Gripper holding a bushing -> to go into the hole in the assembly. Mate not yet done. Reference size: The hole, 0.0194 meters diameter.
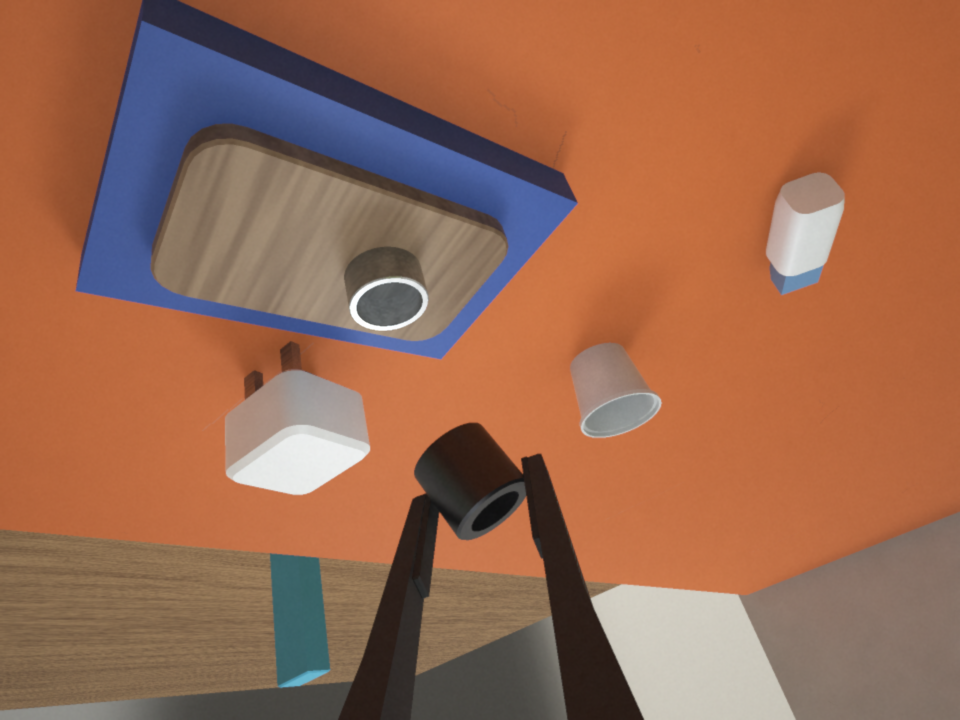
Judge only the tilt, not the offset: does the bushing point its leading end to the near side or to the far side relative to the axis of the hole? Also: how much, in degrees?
far side, 2°

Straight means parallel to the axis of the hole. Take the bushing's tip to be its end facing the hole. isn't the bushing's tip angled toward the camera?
no
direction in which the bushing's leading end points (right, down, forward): [-0.58, -0.65, 0.50]
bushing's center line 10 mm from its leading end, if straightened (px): x=460, y=494

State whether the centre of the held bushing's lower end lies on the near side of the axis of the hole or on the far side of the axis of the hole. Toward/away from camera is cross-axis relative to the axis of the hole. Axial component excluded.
near side

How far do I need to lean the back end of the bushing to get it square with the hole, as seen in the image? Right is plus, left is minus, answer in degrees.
-22°

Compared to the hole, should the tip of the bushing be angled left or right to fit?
Right.
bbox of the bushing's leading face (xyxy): [414, 422, 484, 482]
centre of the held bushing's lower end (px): x=450, y=453
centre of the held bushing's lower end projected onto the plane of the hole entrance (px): x=405, y=268

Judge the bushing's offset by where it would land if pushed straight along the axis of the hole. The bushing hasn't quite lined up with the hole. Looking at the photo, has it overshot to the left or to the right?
It has overshot to the right.

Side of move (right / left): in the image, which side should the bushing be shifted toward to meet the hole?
Left
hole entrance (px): x=389, y=305
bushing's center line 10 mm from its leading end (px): x=476, y=486
